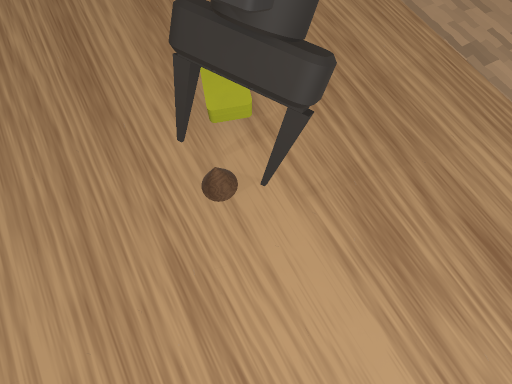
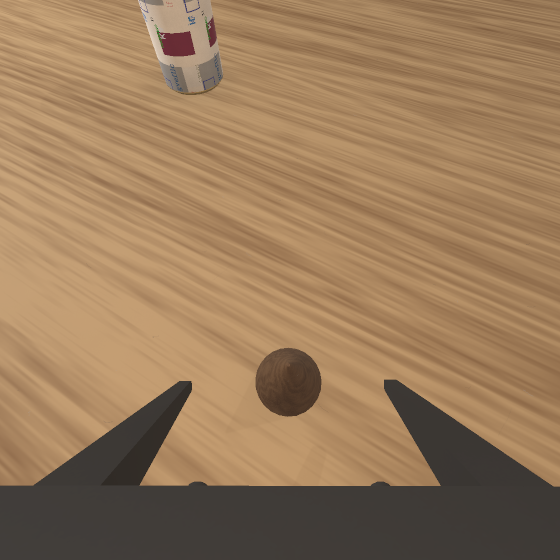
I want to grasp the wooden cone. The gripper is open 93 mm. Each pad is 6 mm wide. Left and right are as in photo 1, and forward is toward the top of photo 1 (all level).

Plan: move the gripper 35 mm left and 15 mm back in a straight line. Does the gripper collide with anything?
No.
